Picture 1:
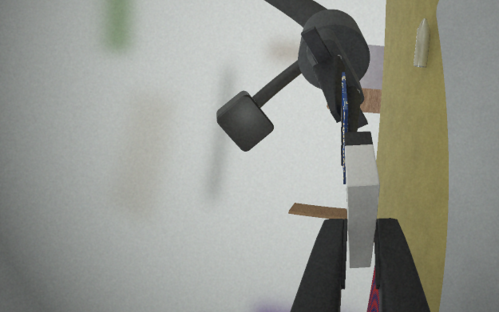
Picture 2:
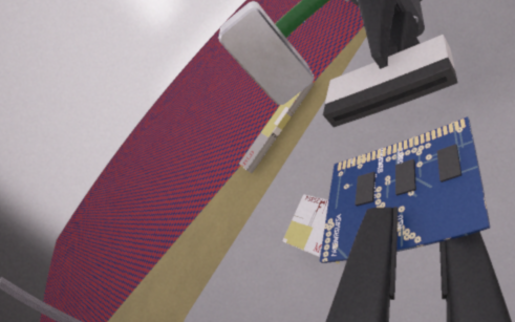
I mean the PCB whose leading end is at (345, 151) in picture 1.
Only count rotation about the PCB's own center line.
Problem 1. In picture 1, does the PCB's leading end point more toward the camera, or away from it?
toward
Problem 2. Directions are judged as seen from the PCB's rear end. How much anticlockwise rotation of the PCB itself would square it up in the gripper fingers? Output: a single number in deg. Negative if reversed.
-26
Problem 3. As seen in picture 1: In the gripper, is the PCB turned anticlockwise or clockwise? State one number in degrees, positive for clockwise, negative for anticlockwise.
26
